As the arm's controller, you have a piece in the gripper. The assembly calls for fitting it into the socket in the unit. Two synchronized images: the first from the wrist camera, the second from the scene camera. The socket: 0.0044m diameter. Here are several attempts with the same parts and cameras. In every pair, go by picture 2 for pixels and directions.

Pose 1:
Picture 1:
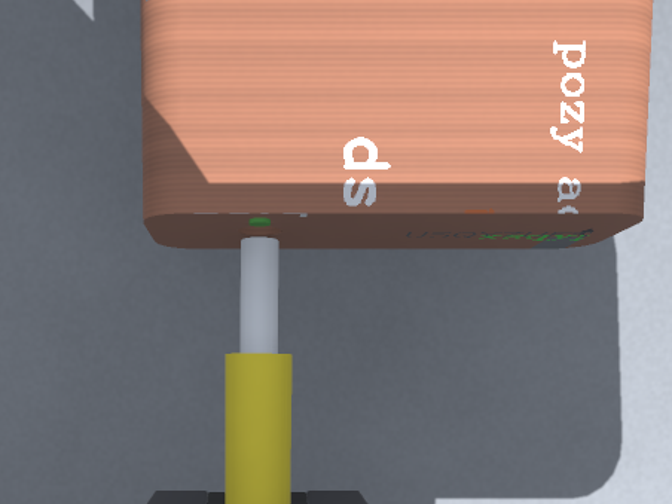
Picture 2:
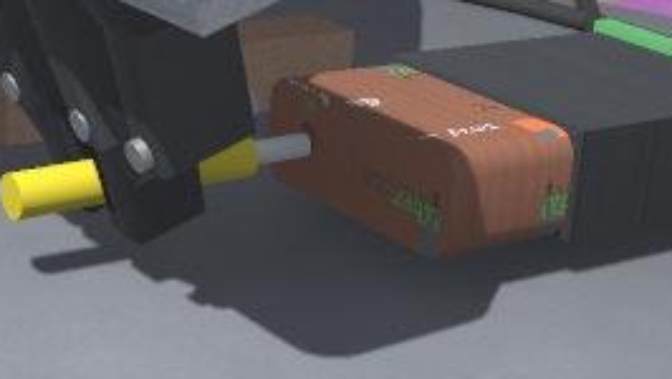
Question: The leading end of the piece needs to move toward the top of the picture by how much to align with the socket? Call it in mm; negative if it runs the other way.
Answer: 1.1
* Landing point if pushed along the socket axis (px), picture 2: [307, 143]
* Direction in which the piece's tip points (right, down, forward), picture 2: [0.79, -0.22, 0.57]
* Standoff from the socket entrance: 0.6 mm

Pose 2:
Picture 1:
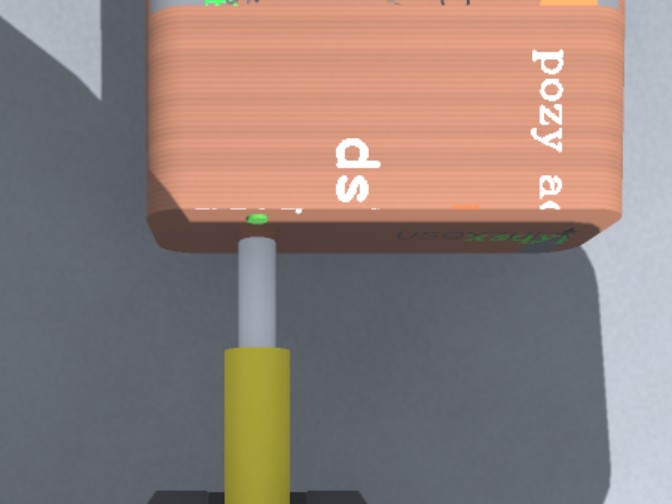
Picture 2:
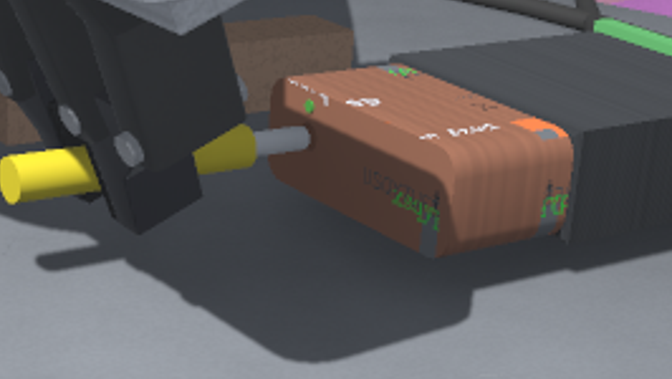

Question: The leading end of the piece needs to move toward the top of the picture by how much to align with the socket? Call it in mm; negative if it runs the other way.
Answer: 0.0
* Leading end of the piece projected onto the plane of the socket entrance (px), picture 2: [308, 136]
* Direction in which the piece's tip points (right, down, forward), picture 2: [0.79, -0.19, 0.59]
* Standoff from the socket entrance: 1.1 mm

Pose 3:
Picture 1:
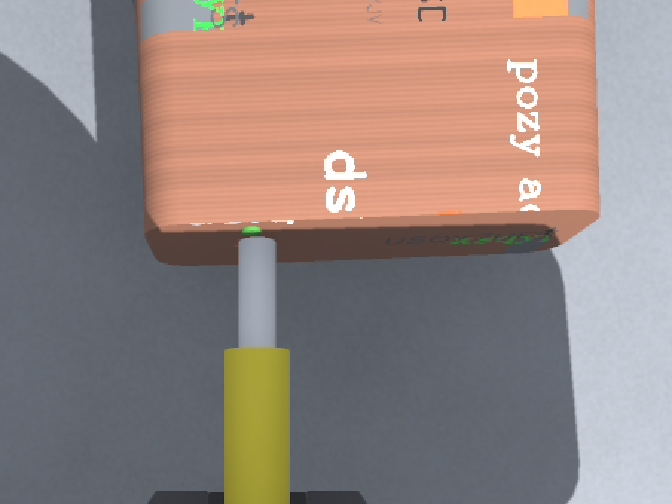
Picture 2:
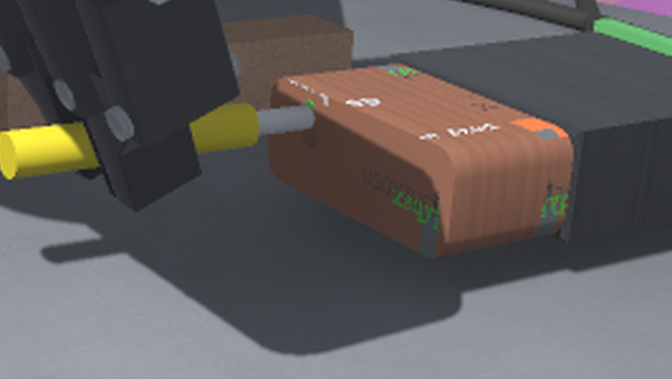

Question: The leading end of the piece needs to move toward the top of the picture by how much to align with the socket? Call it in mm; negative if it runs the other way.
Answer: -3.1
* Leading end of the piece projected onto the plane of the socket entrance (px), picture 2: [312, 116]
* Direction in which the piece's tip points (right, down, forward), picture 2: [0.81, -0.18, 0.56]
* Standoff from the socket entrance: 0.9 mm

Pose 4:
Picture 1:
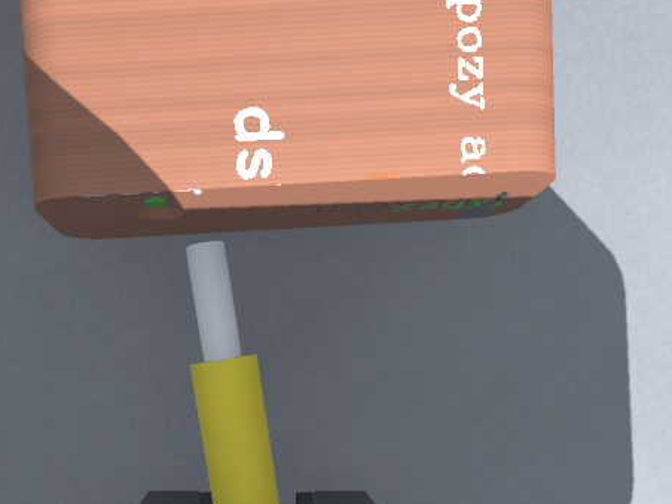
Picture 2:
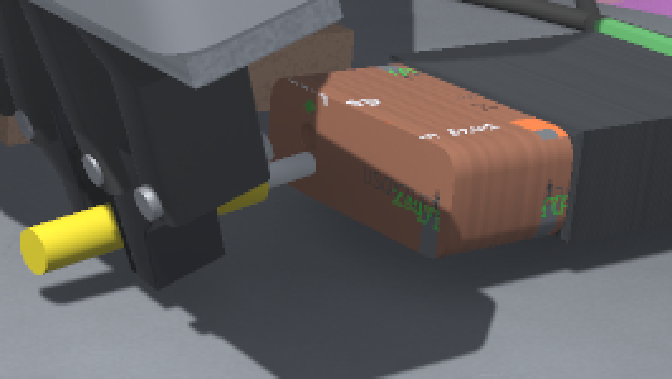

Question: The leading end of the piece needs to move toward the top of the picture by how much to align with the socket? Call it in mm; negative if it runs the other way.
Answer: 4.2
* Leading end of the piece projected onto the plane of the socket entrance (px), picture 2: [320, 161]
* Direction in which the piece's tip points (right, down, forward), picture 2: [0.73, -0.31, 0.61]
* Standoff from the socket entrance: 2.5 mm

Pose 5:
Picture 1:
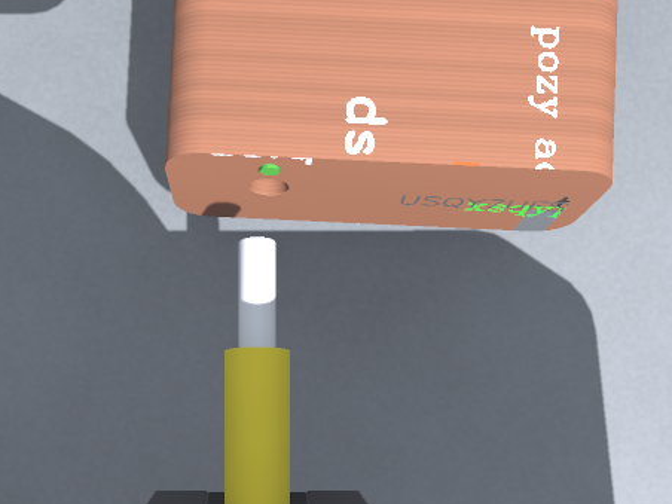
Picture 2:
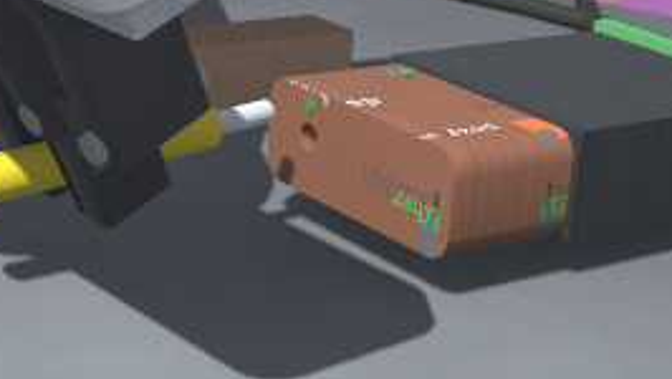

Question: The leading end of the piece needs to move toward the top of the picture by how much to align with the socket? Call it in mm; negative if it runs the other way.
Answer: -4.8
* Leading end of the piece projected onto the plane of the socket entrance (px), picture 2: [307, 106]
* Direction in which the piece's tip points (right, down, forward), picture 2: [0.76, -0.28, 0.58]
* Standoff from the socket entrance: 7.7 mm

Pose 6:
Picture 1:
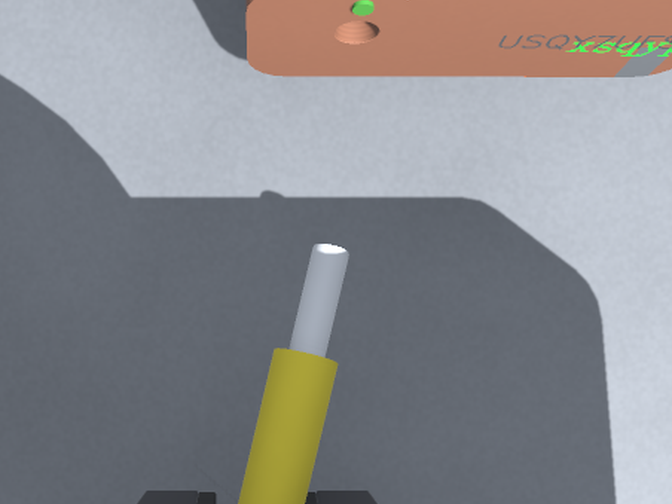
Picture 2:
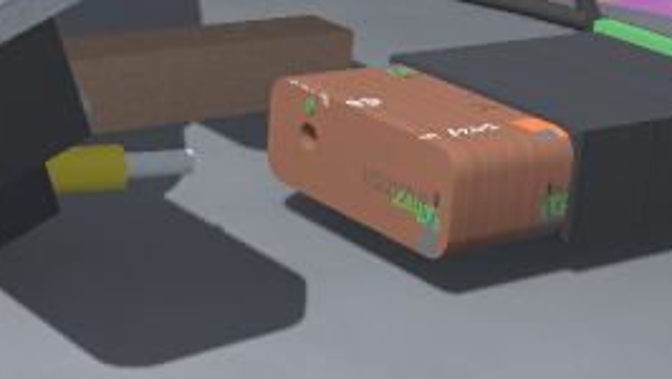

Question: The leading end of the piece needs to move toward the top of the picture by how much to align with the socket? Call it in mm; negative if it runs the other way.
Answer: 1.1
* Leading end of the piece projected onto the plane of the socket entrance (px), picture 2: [299, 145]
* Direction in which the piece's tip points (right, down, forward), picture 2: [0.91, -0.12, 0.41]
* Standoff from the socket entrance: 20.9 mm
